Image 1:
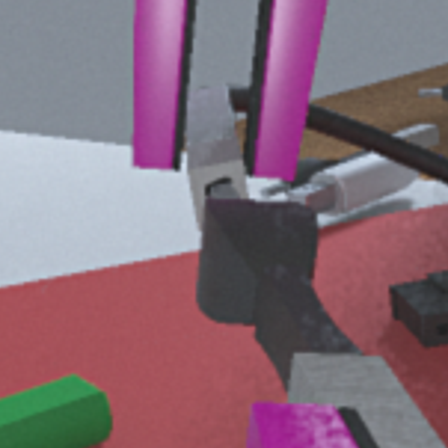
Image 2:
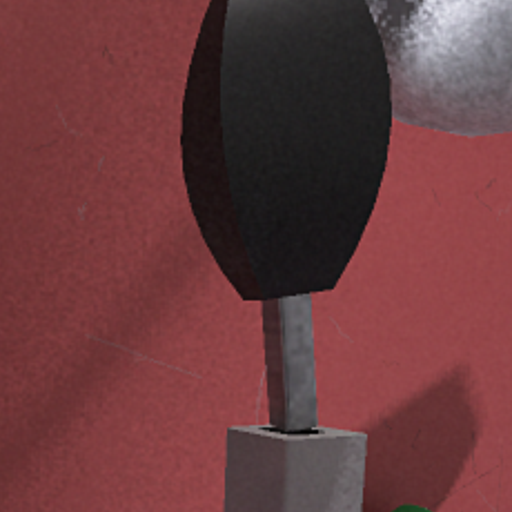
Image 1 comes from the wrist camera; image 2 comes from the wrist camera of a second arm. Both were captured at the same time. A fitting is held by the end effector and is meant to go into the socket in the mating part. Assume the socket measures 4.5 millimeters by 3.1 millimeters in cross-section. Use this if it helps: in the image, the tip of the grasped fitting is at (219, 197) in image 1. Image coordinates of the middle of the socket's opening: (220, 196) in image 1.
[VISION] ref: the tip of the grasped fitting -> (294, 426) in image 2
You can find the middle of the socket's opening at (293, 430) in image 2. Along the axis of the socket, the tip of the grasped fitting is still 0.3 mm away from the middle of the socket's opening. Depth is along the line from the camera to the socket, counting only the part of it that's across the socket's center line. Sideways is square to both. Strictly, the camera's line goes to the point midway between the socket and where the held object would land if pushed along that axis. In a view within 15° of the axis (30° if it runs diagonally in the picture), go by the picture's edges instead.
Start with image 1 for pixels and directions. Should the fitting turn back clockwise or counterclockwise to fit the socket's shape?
counterclockwise

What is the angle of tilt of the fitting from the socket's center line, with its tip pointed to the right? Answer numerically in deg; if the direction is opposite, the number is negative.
-7

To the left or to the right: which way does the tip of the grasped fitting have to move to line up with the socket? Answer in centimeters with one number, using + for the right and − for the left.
0.01

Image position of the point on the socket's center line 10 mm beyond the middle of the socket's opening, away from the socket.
(224, 225)

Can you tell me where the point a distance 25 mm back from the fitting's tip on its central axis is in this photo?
(262, 274)

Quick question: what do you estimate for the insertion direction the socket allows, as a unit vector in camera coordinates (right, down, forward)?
[0.13, -0.37, 0.92]

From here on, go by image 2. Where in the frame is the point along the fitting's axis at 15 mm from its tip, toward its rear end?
(281, 220)

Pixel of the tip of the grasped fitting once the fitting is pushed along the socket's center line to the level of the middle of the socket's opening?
(294, 430)

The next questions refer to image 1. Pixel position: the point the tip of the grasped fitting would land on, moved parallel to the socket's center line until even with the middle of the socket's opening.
(219, 197)
